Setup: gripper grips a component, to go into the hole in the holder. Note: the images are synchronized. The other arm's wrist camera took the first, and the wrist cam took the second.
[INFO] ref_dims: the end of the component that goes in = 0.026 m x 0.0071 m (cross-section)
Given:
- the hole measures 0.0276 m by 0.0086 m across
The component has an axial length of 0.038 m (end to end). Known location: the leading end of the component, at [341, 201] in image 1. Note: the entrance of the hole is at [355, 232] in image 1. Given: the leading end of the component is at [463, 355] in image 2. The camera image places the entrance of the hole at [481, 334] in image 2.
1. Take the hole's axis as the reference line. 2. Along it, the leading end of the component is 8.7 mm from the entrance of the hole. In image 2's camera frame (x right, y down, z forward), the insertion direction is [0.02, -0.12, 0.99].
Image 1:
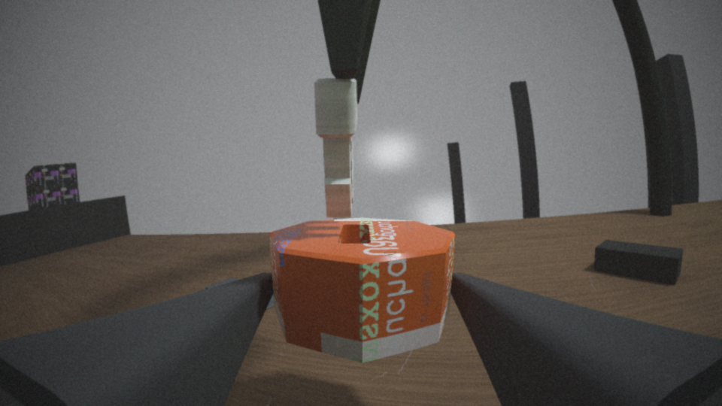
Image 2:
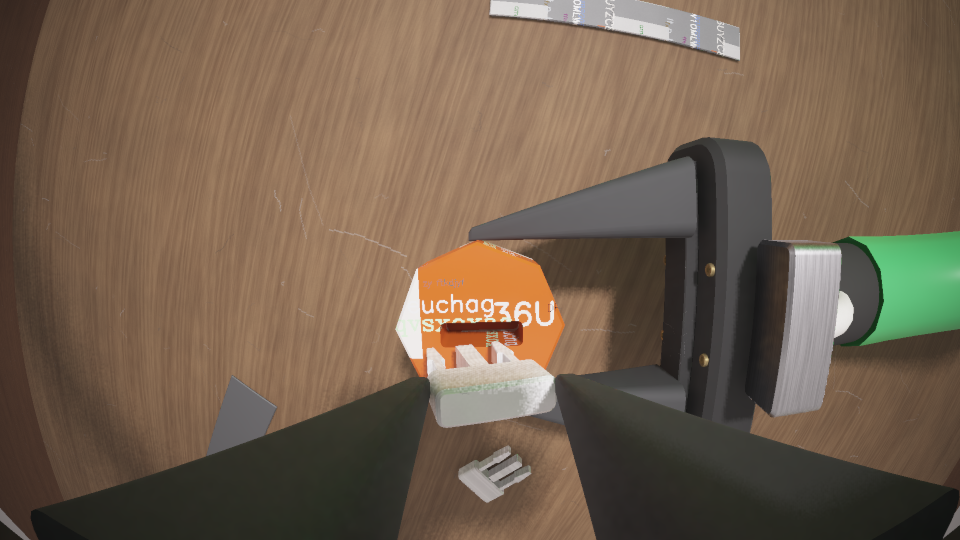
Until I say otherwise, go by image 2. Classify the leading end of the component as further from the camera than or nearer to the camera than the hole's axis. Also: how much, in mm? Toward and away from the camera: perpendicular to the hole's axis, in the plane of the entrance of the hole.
Further, 5.1 mm
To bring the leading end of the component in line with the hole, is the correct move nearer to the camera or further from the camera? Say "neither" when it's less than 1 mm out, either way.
Nearer
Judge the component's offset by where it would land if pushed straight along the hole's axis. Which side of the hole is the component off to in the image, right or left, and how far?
Left, 5.0 mm
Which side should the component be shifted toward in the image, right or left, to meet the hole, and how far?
Right, 5.0 mm
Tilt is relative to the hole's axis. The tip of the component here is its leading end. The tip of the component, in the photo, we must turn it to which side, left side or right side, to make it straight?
right
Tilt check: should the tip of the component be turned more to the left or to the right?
right
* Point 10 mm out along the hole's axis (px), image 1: [355, 199]
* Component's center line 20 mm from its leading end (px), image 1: [339, 138]
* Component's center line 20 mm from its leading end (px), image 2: [480, 377]
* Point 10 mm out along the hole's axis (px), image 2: [481, 343]
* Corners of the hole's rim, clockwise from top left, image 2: [439, 323], [522, 320], [523, 345], [440, 347]
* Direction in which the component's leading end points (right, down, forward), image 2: [-0.26, -0.11, 0.96]
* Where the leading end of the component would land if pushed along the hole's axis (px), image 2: [465, 347]
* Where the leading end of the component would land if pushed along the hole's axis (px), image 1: [341, 229]
